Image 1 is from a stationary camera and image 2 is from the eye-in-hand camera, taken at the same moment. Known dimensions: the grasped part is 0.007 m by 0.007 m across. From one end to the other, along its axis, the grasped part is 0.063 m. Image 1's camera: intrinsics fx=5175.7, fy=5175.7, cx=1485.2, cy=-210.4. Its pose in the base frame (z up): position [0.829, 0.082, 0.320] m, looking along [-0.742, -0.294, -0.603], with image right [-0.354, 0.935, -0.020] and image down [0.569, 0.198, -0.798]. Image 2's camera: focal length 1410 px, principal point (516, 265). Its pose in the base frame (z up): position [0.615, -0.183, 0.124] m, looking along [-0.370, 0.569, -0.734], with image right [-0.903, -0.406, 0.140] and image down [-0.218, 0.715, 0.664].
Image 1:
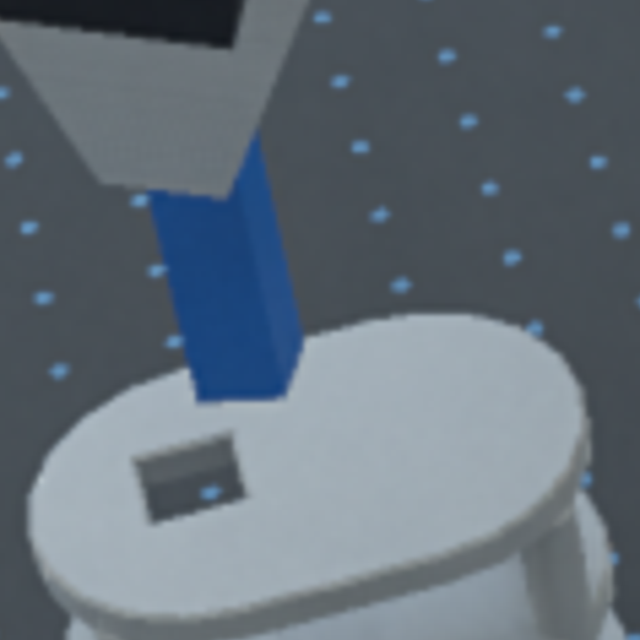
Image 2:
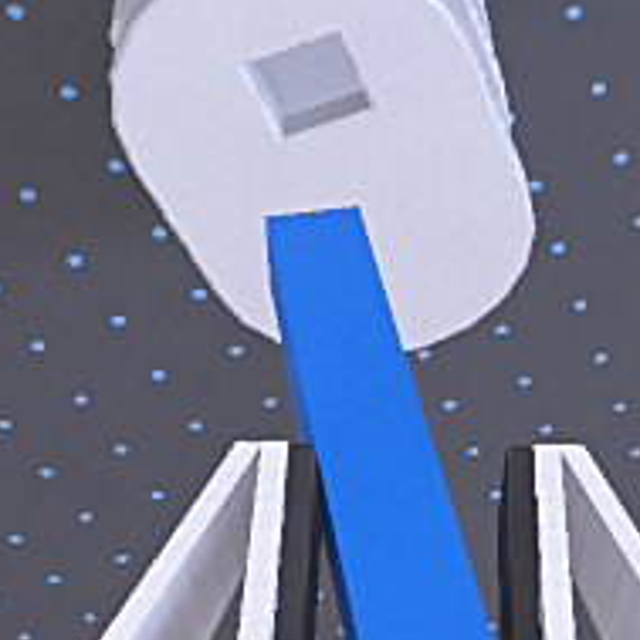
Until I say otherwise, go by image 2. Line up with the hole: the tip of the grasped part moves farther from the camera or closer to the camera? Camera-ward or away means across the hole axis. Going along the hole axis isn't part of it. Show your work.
Image 2: tip at (313, 246), hole at (309, 89)
Image 1: tip at (251, 375), hole at (190, 477)
Let g be the gap along the axis, d the offset away from image 2's camera, and s the offset to the right in image 2
s ≈ -0.3 mm
In image 2 it looks 11.8 mm out along the axis: 0.57 g + 0.82 d = 11.8
In image 1 it looks 6.5 mm out along the axis: 0.74 g - 0.23 d + 0.64 s = 6.5
Solving: g = 11.1 mm, d = 6.7 mm
Answer: closer

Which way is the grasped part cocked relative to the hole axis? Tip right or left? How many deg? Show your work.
Tip at (313, 246)
30 mm back along its center line: (392, 549)
If it were straight, that would be at (331, 571)
The difference has a component of 61.8 px right
At about 16.79 px/mm, that's 61.8 / 16.79 = 3.7 mm
Its back end leans asin(3.7 / 30) = 7° that way, so its tip points left
Answer: left, 7°

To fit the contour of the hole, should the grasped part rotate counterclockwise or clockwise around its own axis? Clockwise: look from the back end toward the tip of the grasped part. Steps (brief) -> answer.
Across its tip, its midline runs from (267, 252) to (359, 241)
Matched to the hole, that would run from (271, 264) to (356, 228)
So it's rolled about 21° clockwise
Answer: counterclockwise

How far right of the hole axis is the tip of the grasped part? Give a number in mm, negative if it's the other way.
-0.3

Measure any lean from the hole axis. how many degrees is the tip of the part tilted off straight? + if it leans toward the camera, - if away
-3°

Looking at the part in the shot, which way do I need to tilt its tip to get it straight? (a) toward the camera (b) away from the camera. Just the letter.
a

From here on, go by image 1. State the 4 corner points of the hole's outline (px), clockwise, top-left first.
(135, 458), (230, 433), (247, 496), (150, 521)

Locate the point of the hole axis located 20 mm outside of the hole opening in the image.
(146, 290)

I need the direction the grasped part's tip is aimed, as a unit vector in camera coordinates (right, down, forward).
[0.07, 0.86, 0.50]

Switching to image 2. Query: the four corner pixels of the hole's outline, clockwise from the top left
(243, 68), (336, 36), (372, 110), (283, 140)

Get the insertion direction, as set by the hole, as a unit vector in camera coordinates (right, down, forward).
[-0.14, -0.66, 0.73]

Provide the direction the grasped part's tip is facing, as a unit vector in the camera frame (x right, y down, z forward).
[-0.26, -0.62, 0.74]

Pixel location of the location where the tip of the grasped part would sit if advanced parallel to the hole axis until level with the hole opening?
(309, 157)

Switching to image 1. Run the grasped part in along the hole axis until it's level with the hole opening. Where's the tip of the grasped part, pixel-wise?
(274, 478)
